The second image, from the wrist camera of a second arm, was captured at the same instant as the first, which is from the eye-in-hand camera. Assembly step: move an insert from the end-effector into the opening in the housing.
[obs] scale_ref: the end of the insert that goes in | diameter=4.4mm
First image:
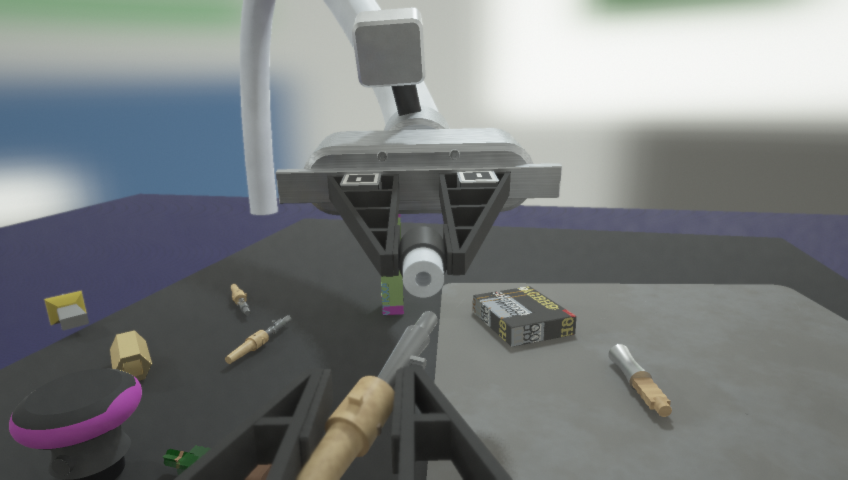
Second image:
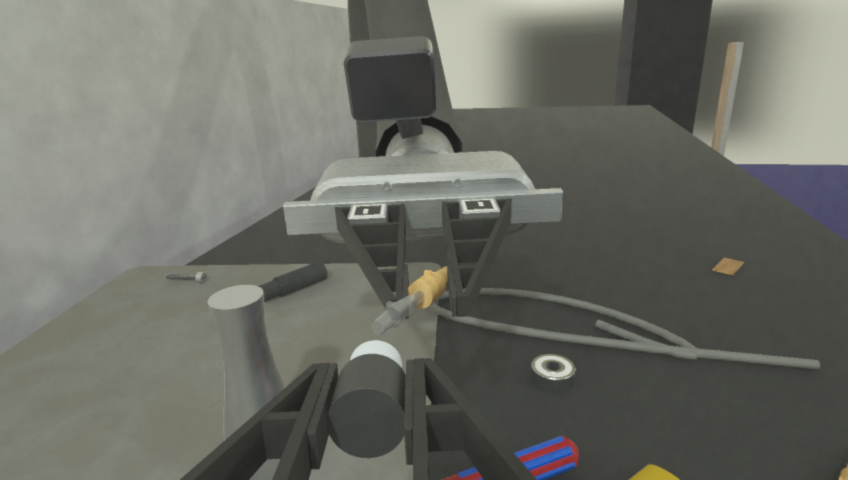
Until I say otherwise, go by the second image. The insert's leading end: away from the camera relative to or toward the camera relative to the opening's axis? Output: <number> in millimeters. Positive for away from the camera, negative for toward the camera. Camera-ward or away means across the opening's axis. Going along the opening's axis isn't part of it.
0.4
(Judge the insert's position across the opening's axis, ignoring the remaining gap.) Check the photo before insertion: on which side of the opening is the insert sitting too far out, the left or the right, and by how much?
The left, 1.3 mm
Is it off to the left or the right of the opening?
left
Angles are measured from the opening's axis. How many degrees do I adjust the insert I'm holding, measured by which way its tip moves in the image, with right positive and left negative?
24°
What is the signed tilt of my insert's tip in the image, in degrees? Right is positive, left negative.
-24°
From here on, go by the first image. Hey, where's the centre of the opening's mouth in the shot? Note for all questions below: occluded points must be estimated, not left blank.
x=423, y=279
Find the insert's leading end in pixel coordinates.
x=430, y=318
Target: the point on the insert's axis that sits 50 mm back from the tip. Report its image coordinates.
x=325, y=466
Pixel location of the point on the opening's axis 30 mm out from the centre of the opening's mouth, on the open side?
x=426, y=336
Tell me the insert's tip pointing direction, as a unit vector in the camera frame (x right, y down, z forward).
[0.39, -0.40, 0.83]
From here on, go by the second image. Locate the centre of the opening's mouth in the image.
x=376, y=364
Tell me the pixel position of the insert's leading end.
x=377, y=327
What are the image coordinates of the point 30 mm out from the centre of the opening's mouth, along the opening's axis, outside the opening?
x=383, y=316
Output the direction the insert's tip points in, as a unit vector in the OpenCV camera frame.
[-0.40, 0.21, -0.89]
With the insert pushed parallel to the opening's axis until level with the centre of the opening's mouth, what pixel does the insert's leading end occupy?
x=370, y=364
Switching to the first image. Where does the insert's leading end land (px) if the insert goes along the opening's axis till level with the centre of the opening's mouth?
x=427, y=279
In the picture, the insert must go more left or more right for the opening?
More left
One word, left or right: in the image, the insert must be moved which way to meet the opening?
left
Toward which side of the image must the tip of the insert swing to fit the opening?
Left
